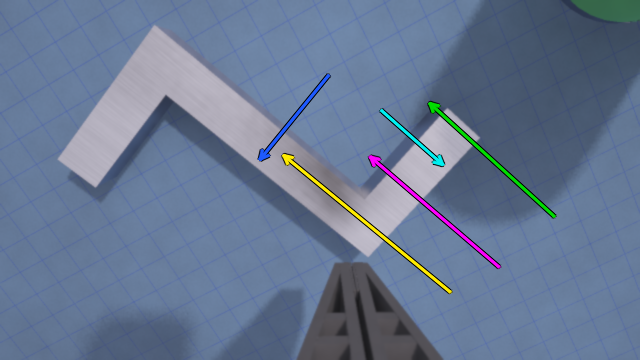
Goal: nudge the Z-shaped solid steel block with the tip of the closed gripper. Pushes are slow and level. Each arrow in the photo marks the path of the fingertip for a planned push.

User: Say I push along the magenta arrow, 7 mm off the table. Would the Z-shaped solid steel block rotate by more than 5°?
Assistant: Yes.
